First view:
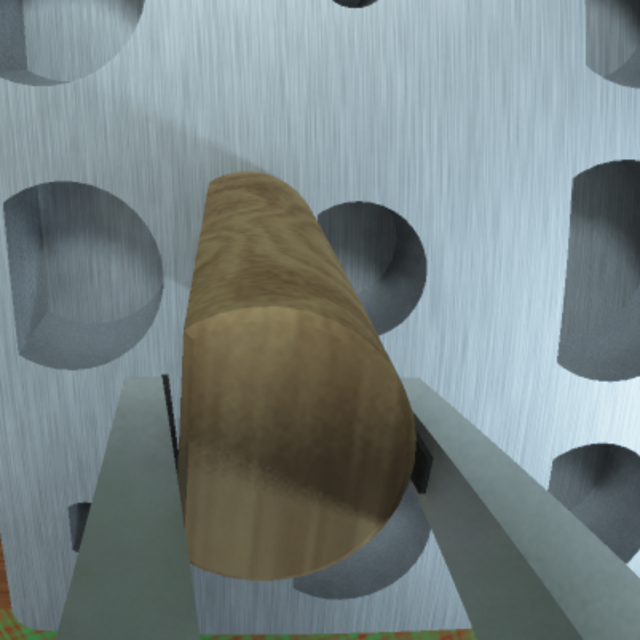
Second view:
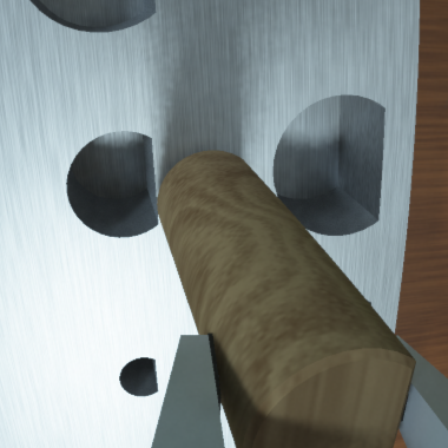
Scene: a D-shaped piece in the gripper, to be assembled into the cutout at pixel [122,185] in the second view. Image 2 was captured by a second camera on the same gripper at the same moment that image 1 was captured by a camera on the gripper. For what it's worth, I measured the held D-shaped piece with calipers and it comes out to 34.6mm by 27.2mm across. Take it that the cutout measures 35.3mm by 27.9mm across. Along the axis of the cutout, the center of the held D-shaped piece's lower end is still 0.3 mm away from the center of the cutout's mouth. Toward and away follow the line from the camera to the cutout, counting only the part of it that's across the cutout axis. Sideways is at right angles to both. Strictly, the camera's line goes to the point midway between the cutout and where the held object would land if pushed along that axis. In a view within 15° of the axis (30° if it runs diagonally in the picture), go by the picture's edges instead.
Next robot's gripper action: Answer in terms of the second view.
Turn the D-shaped piece 4° counterclockwise, as seen from its back end. Shift the D-shaped piece 24 mm left and 16 mm toward the camera. Then slide it straight in.
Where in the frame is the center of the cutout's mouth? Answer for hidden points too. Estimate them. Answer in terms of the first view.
(358, 271)
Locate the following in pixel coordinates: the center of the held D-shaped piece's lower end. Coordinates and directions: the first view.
(247, 241)
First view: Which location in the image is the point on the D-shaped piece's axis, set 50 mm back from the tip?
(252, 296)
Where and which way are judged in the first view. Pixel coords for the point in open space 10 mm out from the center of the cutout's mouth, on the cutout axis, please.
(364, 282)
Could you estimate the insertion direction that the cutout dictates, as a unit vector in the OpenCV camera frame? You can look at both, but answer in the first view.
[0.13, -0.37, 0.92]
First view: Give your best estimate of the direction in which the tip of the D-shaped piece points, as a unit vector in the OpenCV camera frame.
[0.13, -0.37, 0.92]
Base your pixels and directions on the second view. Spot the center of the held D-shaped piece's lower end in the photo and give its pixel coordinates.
(210, 201)
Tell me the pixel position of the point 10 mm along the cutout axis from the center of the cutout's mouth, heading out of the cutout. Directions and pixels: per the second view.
(124, 195)
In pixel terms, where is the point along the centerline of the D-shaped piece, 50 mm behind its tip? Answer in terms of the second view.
(248, 265)
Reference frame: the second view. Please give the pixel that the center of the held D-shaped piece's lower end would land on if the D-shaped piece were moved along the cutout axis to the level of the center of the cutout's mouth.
(210, 201)
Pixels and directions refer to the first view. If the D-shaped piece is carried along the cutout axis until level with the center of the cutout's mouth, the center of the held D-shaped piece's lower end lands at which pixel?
(247, 241)
